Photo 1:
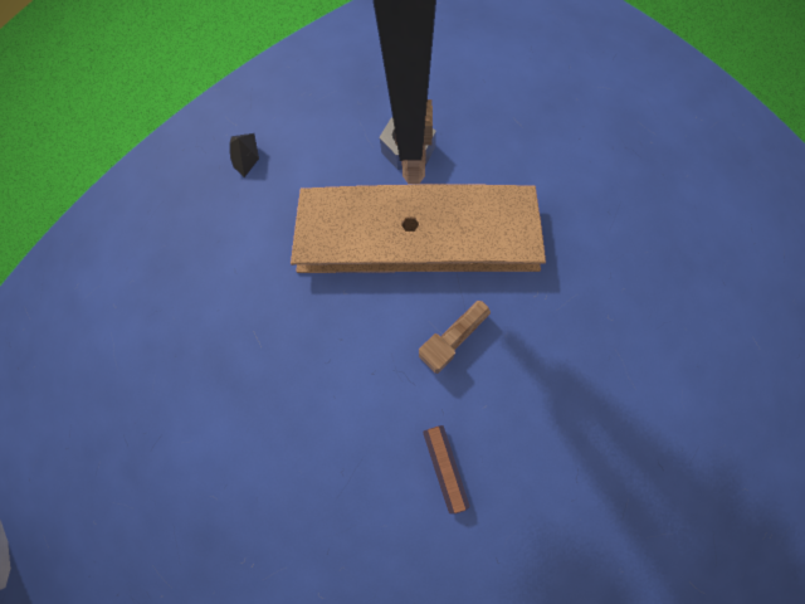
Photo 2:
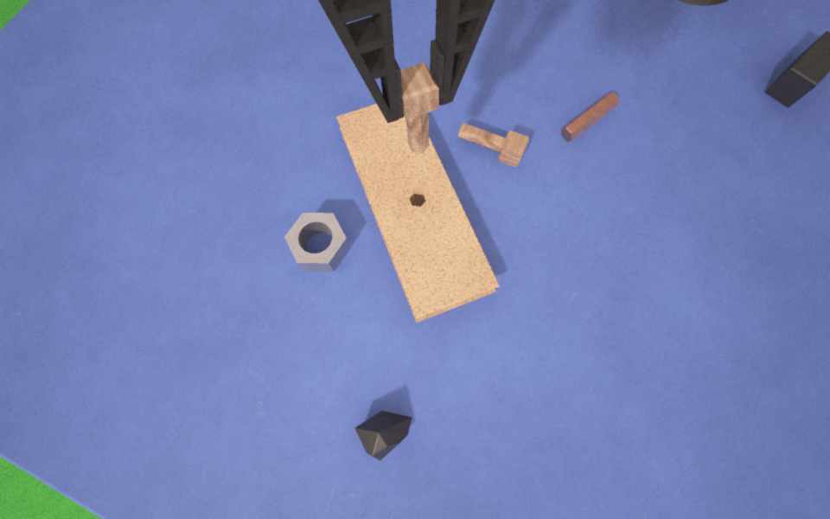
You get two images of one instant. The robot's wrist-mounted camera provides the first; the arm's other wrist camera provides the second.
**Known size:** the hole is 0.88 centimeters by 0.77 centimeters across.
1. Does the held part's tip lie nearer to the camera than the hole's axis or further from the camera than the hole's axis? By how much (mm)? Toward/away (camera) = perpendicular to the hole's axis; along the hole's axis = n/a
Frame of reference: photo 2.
3.2 mm further
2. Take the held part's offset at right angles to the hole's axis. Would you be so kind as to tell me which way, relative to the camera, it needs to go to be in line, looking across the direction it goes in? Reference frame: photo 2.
Toward the camera
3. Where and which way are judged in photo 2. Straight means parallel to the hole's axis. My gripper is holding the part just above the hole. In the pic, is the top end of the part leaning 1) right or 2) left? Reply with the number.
2
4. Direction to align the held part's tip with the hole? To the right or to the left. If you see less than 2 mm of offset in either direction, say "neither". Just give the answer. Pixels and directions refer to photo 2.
neither
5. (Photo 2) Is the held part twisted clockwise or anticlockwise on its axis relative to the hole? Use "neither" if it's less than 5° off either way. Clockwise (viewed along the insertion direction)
neither
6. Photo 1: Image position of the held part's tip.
(413, 176)
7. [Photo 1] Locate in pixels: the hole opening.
(410, 224)
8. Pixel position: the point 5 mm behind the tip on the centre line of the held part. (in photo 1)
(413, 168)
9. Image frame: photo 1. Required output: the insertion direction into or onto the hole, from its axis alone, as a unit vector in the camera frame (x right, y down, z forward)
[0.04, 0.33, 0.94]
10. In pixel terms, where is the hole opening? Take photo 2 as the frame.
(417, 199)
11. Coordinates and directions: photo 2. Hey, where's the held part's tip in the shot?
(418, 145)
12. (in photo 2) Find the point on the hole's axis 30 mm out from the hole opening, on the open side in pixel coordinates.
(417, 166)
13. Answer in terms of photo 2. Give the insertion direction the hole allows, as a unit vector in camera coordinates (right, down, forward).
[0.01, 0.31, 0.95]
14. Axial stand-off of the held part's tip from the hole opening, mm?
40.7 mm
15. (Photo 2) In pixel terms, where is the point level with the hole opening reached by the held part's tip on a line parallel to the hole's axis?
(418, 193)
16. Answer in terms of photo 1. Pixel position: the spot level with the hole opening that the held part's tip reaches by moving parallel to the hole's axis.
(416, 227)
